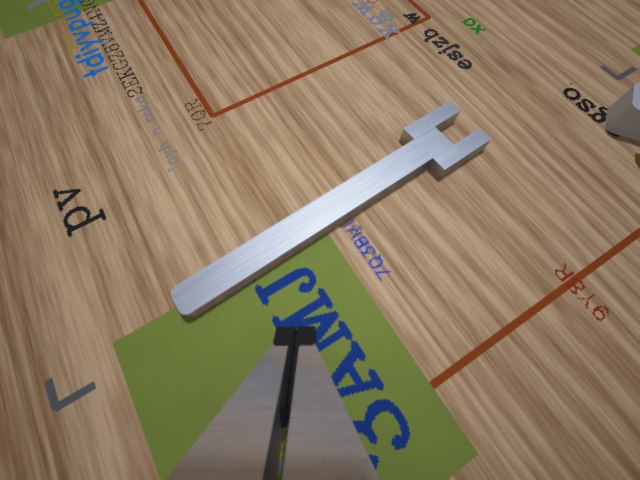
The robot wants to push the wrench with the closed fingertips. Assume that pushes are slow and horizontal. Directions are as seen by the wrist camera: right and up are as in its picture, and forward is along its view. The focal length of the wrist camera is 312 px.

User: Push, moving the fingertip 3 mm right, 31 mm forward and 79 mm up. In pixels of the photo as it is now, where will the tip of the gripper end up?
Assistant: (307, 154)

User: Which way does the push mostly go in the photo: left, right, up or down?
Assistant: up

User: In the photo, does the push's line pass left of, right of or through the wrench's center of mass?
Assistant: Left of it

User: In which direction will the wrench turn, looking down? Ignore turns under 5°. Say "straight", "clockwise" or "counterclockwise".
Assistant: clockwise

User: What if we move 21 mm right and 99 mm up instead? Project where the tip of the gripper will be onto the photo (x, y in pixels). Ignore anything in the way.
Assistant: (350, 81)

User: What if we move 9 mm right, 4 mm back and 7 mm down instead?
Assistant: (319, 357)
